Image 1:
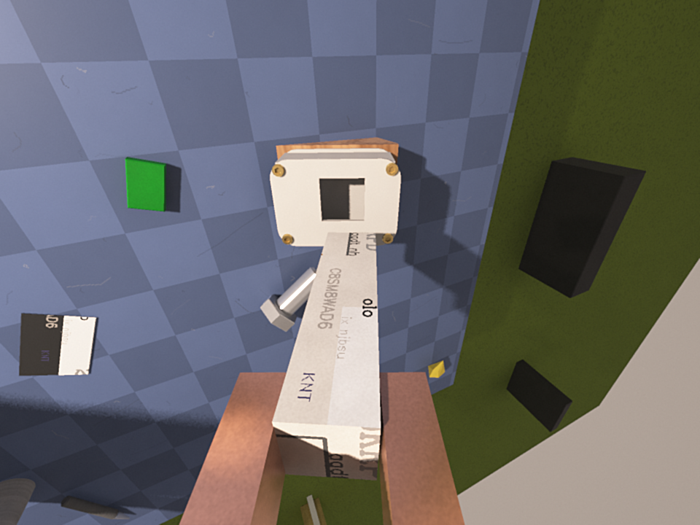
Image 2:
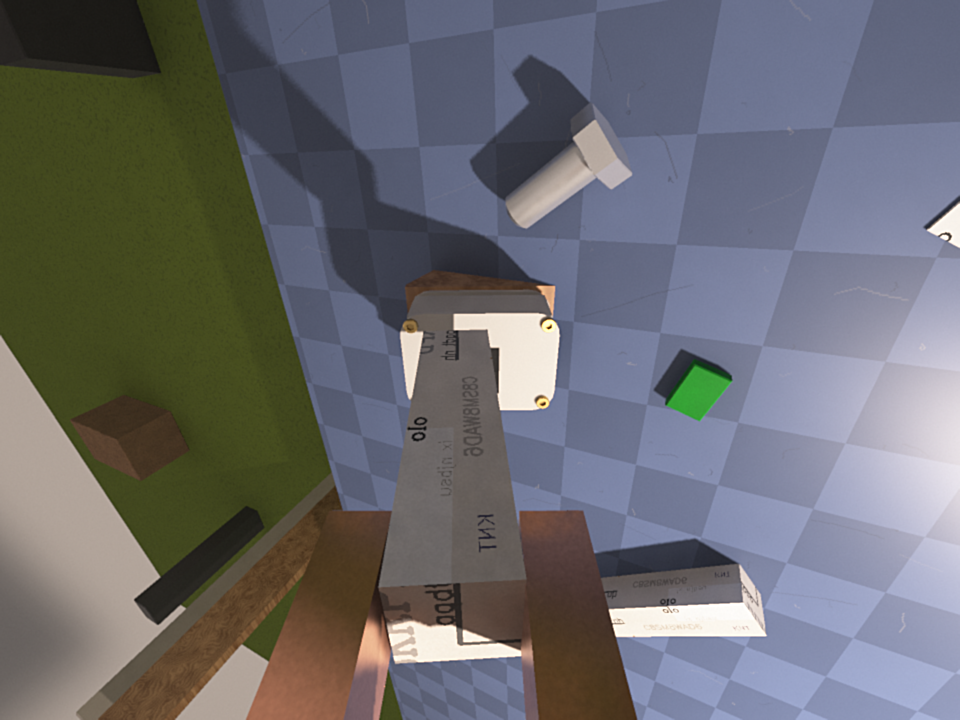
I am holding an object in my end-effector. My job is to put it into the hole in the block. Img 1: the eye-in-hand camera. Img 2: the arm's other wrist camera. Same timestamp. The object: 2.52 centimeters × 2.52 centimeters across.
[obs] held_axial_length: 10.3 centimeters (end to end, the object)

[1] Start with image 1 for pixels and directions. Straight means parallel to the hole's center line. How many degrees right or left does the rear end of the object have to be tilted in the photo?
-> 3.2° right.
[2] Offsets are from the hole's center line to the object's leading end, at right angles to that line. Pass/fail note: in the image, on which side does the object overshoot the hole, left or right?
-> Right
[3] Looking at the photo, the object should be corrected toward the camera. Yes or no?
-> Yes
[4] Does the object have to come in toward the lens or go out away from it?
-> in
